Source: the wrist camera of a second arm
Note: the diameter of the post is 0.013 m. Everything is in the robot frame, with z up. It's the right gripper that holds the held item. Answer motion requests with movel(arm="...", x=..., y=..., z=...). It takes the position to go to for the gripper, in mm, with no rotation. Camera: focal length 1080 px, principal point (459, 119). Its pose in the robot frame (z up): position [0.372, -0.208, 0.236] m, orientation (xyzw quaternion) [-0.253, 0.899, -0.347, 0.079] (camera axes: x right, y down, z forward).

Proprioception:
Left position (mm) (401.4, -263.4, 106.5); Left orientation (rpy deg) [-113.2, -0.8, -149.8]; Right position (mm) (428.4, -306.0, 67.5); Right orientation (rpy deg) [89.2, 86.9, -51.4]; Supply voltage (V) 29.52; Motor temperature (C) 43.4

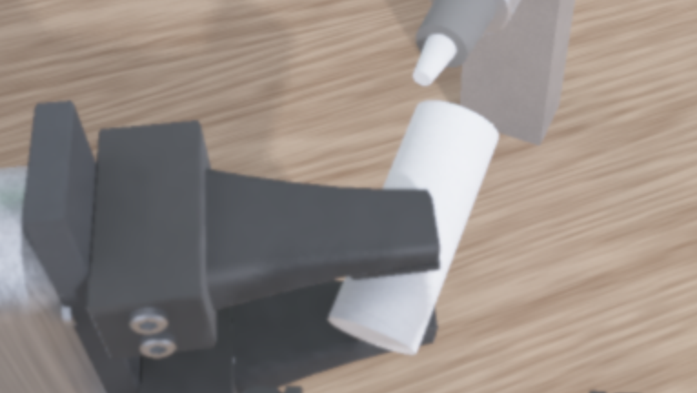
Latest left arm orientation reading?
[-113.2, -0.8, -149.8]

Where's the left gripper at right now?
(401.4, -263.4, 106.5)

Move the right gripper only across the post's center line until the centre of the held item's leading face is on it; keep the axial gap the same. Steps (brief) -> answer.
Now at (428.4, -306.0, 67.5)
Move by (11.0, 1.7, -0.3)
x: 428.4 + 11.0 = 439.4
y: -306.0 + 1.7 = -304.3
z: 67.5 - 0.3 = 67.2
So: movel(arm="right", x=439.4, y=-304.3, z=67.2)
